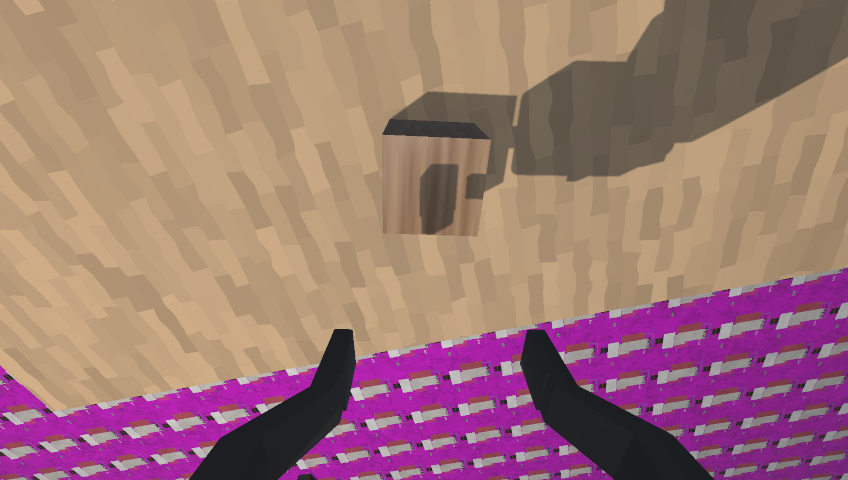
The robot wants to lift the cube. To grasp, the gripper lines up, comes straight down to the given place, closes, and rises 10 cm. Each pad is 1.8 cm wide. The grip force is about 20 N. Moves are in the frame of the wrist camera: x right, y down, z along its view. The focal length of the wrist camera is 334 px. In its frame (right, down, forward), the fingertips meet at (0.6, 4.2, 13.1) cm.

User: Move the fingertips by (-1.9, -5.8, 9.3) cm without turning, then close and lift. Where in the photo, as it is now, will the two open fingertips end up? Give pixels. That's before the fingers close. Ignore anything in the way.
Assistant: (355, 214) and (454, 215)

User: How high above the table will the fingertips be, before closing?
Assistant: 1.9 cm

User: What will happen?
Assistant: A finger hits the cube on the way in.
